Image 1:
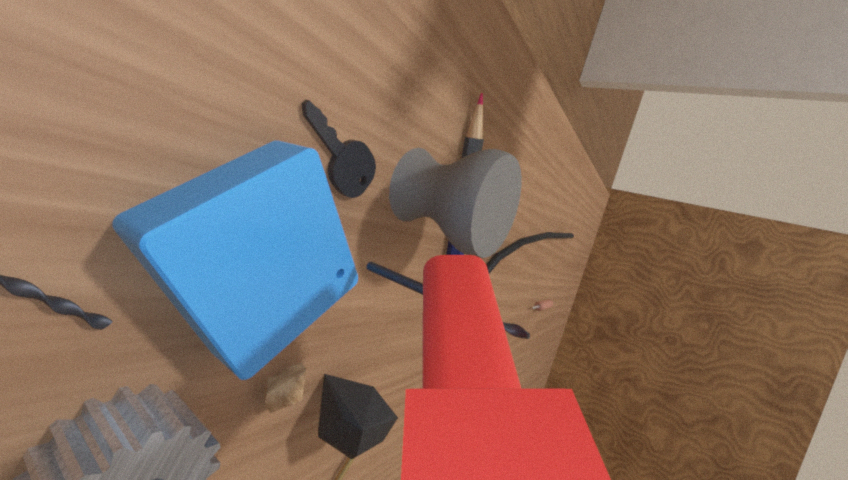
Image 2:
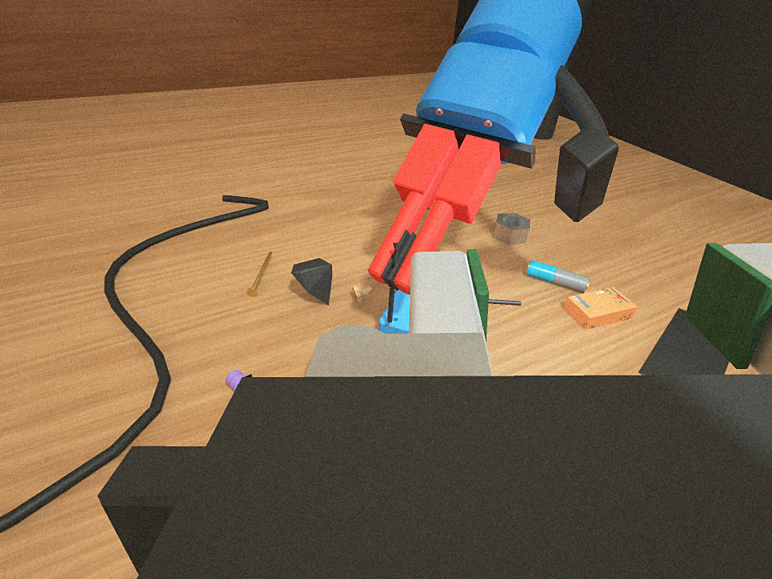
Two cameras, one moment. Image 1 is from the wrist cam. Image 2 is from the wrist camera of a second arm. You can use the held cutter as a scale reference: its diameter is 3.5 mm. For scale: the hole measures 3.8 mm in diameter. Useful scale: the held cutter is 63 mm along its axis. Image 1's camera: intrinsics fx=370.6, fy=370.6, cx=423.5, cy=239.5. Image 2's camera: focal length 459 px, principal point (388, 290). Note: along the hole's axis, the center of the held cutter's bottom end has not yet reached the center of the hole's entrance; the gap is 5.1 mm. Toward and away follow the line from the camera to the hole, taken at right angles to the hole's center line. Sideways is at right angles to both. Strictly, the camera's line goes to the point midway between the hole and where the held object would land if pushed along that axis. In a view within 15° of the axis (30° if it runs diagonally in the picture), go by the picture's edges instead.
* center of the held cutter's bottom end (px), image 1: (369, 265)
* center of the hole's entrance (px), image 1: (340, 273)
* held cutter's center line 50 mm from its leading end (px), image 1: (488, 318)
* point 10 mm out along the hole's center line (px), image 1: (359, 283)
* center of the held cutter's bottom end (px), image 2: (389, 321)
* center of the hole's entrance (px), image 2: (395, 319)
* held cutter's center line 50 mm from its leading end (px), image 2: (394, 260)
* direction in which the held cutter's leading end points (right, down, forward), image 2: [-0.06, 0.79, 0.61]
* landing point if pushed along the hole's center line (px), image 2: (389, 327)
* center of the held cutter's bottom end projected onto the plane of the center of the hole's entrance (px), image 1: (359, 261)

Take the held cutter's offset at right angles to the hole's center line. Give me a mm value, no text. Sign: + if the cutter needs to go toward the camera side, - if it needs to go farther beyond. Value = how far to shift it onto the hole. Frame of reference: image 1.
6

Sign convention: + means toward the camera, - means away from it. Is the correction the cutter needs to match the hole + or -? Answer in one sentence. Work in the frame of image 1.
The correction is +.

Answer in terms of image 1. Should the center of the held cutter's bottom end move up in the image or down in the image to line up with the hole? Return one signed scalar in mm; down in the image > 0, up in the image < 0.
7

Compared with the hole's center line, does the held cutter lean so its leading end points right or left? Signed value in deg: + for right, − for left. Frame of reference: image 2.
0
